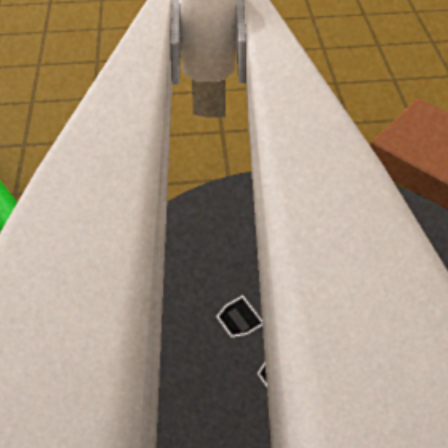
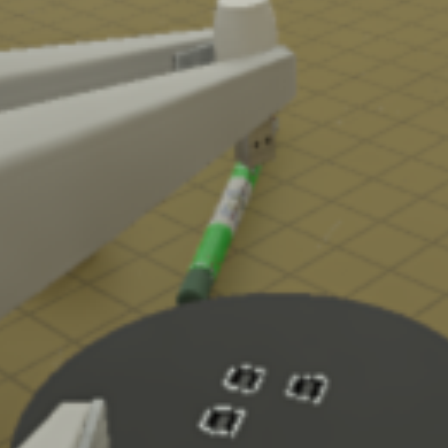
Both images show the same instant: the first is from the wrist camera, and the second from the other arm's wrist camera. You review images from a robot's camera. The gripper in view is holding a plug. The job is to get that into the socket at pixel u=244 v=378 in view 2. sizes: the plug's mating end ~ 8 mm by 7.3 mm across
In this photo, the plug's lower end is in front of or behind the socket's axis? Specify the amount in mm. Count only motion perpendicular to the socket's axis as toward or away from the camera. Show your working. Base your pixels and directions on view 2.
View 2: tip at (253, 159), socket at (244, 378)
View 1: tip at (209, 106), socket at (238, 318)
Let g be the gap along the axis, d the offset away from view 2's camera, and s the offset to the right in view 2
s ≈ 6.1 mm
In view 2 it looks 51.8 mm out along the axis: 0.8 g + 0.6 d - 0.01 s = 51.8
In view 1 it looks -7.2 mm across the axis (right is positive): -0.81 d + 0.58 s = -7.2
Solving: g = 54.9 mm, d = 13.3 mm
Final answer: 13.3 mm behind
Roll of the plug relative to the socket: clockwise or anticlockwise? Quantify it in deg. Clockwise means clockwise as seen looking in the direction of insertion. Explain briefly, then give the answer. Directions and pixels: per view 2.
Across its tip, its midline runs from (240, 165) to (265, 154)
Matched to the socket, that would run from (248, 167) to (258, 152)
So it's rolled about 31° clockwise
Final answer: 31° clockwise
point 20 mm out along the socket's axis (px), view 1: (239, 260)
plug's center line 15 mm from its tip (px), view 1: (208, 52)
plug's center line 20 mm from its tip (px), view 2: (248, 80)
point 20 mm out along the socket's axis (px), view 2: (238, 313)
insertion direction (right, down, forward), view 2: [0.02, 0.83, 0.56]
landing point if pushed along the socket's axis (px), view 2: (265, 347)
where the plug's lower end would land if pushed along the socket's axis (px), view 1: (211, 273)
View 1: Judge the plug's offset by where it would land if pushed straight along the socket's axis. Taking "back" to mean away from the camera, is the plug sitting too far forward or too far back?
too far back
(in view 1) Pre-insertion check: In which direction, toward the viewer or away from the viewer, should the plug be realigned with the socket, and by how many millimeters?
Toward the viewer, 12.8 mm
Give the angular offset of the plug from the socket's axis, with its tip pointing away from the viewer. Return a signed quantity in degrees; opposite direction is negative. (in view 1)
0
